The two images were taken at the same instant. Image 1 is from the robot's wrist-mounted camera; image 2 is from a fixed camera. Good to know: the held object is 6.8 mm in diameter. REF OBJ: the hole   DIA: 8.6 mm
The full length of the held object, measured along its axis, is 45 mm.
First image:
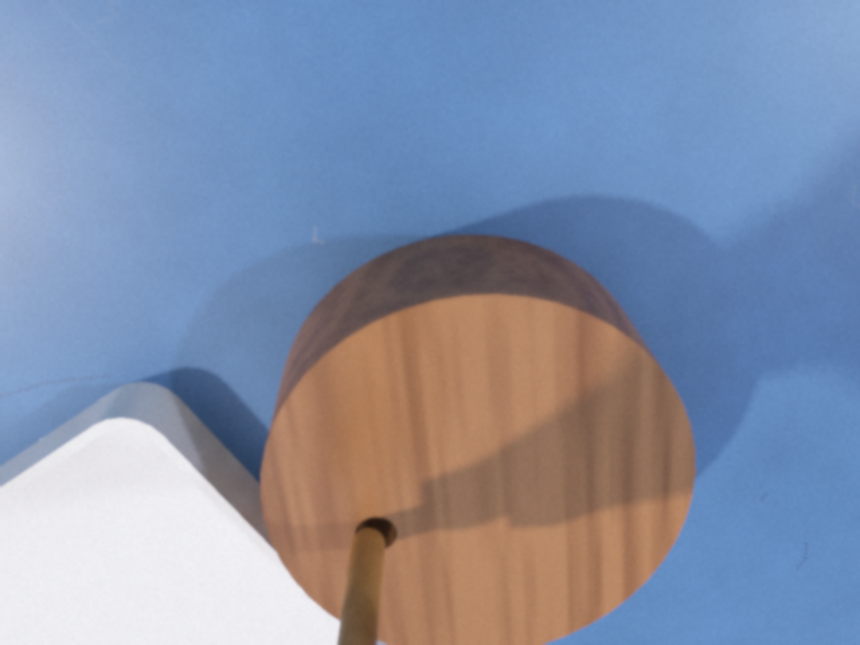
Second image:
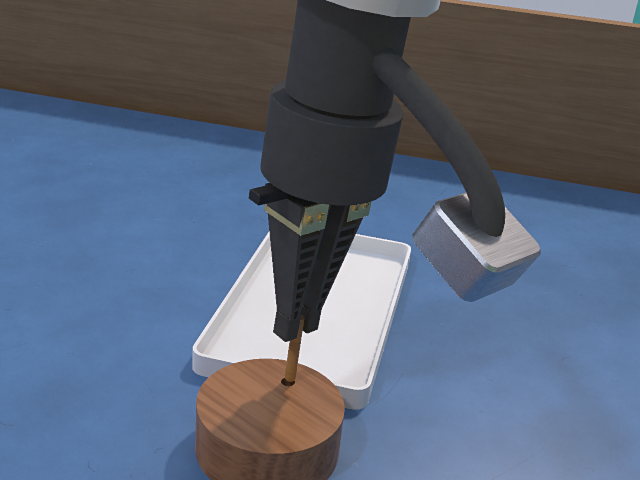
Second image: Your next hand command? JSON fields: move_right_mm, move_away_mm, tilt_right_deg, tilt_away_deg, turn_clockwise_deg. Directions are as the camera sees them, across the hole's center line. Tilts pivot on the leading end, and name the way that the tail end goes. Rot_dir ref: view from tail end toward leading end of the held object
{"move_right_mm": -1.0, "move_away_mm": -0.9, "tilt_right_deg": -2, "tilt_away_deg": -2, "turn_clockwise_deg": 0}
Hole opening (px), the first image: (376, 534)
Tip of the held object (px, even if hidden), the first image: (369, 534)
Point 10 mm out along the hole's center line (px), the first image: (375, 567)
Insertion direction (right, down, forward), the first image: [-0.05, -0.42, 0.90]
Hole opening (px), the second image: (287, 381)
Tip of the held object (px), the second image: (289, 380)
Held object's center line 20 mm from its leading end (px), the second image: (293, 353)
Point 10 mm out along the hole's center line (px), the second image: (289, 368)
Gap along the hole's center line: 0.2 mm
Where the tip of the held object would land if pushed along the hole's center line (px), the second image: (289, 381)
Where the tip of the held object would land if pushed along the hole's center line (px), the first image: (369, 534)
